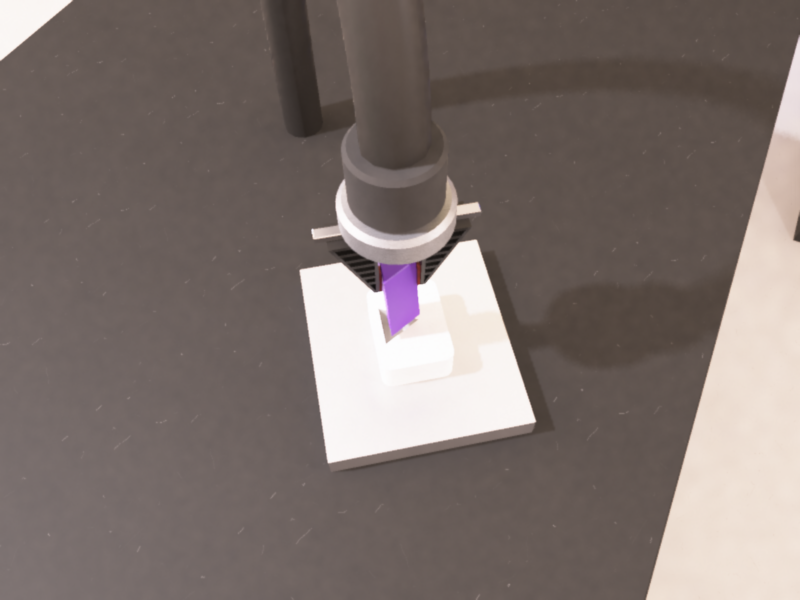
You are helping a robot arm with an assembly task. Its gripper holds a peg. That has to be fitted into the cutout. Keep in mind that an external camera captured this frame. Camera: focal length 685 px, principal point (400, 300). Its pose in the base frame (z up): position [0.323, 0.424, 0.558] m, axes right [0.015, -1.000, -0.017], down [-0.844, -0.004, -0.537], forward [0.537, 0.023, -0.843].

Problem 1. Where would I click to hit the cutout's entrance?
(394, 323)

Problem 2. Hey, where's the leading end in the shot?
(399, 319)

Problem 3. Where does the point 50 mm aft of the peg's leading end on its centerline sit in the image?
(394, 285)

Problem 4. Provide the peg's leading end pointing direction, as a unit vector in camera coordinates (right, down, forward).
[0.07, 0.55, 0.83]

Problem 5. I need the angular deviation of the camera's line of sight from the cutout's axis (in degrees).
31°

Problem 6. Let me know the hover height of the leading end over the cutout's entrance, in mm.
6.9 mm

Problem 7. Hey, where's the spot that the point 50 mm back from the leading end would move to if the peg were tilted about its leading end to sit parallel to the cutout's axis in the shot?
(397, 286)

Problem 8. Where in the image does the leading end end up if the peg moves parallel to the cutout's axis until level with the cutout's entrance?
(399, 323)

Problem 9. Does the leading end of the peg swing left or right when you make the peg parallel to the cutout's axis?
Left

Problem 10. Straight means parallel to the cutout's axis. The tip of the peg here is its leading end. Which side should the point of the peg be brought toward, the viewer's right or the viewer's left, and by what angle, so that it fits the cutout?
The viewer's left, 3°

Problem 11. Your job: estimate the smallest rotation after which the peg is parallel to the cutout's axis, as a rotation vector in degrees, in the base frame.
[3, -1, 0]

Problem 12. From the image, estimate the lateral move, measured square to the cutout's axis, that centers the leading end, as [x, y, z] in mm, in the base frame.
[-0.7, 4.4, 0.0]

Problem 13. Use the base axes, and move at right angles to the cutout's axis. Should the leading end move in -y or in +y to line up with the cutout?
+y

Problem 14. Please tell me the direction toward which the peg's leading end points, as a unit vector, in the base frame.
[-0.02, -0.05, -1.00]
